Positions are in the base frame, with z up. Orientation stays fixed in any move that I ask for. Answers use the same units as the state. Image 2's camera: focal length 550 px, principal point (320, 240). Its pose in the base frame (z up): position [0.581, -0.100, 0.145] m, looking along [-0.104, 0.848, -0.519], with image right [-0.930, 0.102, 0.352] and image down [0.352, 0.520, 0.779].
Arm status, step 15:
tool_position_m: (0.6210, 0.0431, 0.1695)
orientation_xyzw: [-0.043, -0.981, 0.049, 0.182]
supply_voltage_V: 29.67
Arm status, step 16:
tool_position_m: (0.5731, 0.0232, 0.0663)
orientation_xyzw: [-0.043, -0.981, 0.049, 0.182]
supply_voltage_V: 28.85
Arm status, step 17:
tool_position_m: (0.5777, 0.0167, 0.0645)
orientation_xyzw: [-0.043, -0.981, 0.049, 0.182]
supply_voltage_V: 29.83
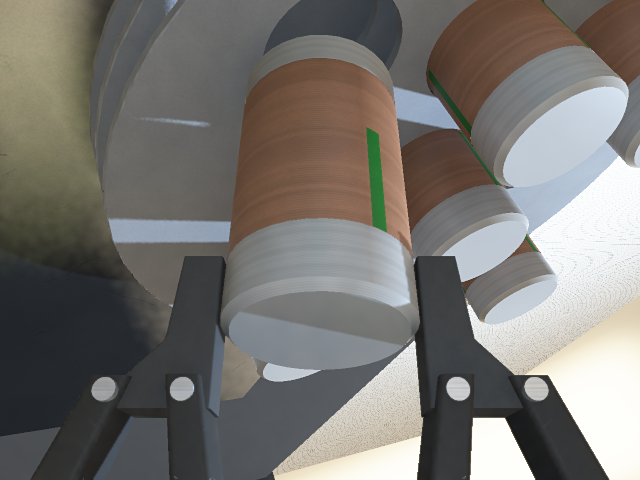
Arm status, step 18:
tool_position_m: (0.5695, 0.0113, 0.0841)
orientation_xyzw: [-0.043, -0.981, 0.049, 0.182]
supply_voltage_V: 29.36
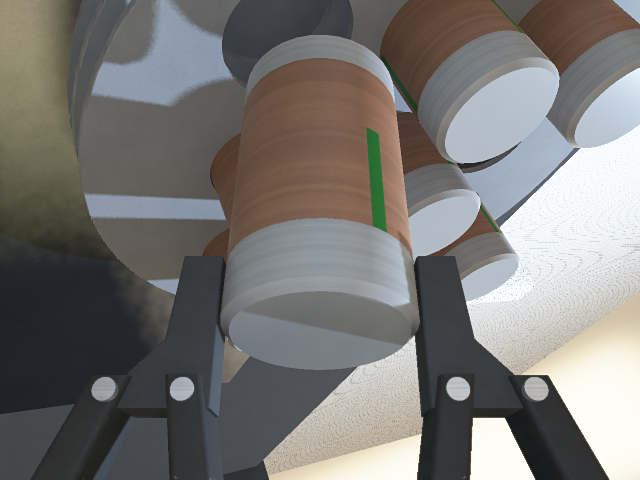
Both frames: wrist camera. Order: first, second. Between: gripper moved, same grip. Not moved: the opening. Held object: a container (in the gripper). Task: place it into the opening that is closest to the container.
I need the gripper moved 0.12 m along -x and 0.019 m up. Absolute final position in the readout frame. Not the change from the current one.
(0.4495, 0.0113, 0.1031)

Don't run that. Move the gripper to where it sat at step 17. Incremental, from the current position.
(0.0082, 0.0054, -0.0196)

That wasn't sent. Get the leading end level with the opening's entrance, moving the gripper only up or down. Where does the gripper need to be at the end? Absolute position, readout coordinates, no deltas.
(0.5695, 0.0113, 0.0565)
